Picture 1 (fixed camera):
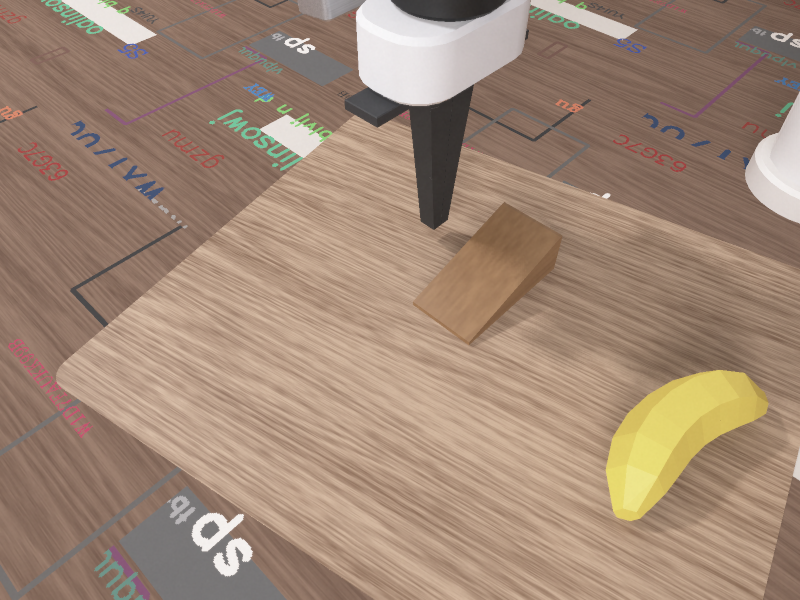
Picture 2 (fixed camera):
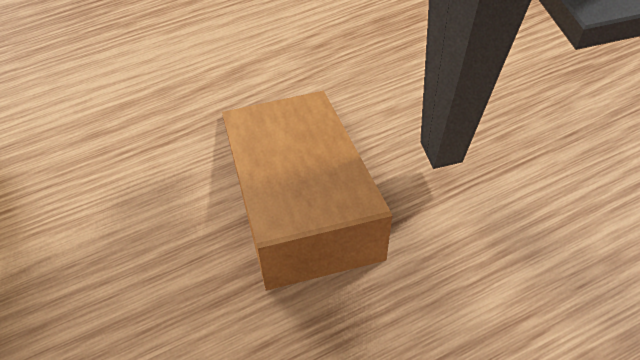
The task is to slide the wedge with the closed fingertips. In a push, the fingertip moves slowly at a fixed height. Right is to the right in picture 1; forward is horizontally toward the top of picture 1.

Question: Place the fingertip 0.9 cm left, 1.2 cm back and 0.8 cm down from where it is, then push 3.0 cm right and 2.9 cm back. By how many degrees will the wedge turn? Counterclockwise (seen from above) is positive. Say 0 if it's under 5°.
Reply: 13
